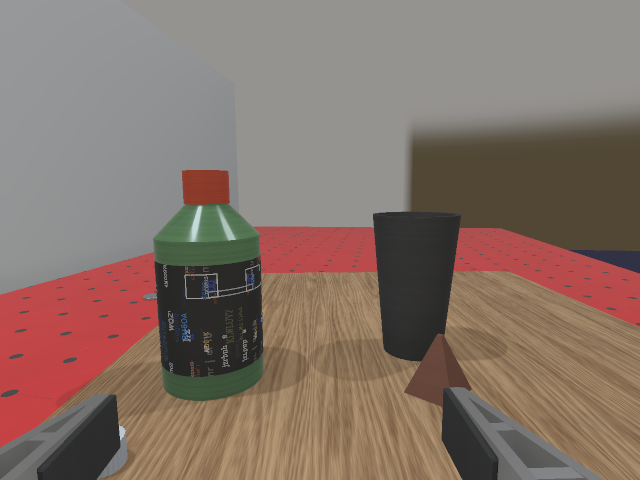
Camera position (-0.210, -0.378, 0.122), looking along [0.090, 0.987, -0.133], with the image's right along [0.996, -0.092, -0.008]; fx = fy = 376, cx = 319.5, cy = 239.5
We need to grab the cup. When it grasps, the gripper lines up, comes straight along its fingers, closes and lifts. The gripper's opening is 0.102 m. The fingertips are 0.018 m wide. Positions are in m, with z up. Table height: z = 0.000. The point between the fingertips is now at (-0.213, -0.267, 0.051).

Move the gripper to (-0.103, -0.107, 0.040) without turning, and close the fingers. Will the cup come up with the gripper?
Yes.
